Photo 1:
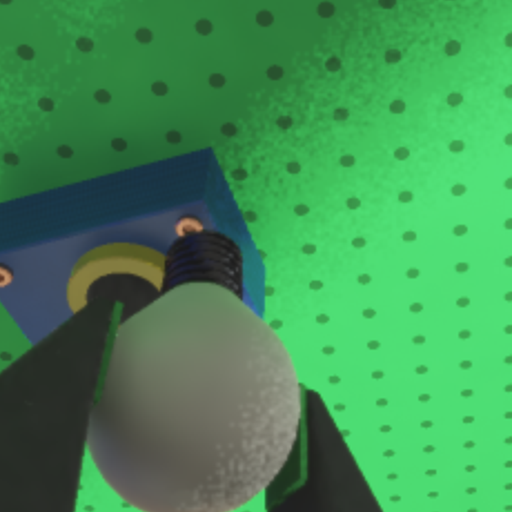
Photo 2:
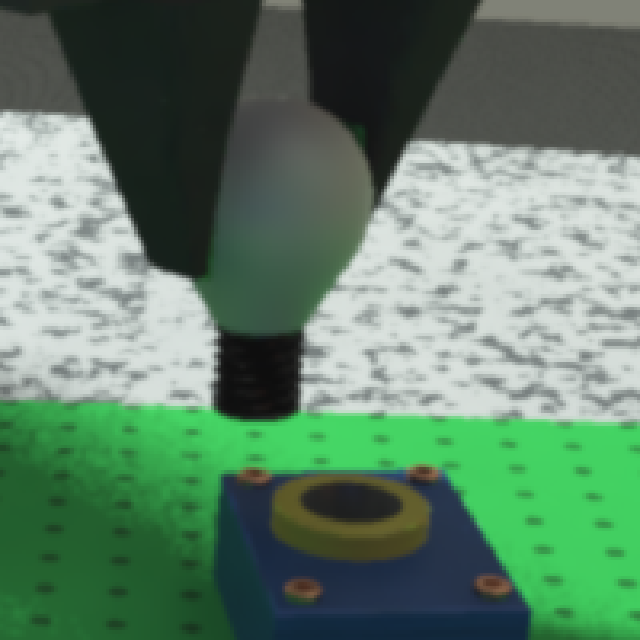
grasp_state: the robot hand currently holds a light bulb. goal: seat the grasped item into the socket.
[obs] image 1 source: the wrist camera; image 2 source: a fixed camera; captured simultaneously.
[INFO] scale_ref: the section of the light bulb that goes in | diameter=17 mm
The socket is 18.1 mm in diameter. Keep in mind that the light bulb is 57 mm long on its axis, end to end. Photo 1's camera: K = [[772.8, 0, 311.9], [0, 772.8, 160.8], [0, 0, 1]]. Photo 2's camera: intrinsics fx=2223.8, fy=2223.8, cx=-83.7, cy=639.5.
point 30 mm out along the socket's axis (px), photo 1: (99,405)
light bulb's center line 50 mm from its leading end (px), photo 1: (189,460)
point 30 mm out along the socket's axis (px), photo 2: (366,340)
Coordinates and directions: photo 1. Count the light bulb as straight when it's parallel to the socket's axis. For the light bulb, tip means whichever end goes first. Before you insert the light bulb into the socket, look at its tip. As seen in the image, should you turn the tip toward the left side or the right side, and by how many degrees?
The right side, 2 degrees
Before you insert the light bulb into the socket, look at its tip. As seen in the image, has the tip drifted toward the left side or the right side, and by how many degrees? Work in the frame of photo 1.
The left side, 2 degrees
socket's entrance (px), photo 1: (124,300)
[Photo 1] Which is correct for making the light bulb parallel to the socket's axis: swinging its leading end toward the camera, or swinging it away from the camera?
toward
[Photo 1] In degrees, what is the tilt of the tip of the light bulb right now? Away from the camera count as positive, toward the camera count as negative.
+2°
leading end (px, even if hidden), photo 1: (204,258)
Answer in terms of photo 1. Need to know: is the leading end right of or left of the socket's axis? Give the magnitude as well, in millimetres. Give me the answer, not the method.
right, 16 mm
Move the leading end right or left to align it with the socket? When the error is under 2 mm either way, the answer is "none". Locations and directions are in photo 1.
left
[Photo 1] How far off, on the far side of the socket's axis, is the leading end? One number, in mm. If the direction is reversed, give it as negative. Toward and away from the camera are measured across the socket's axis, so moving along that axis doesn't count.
-24
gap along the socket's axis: 8 mm
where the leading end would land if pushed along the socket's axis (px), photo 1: (207,235)
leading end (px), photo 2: (256,409)
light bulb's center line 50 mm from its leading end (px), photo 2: (269,138)
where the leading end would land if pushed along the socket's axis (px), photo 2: (253,447)
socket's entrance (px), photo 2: (351,502)
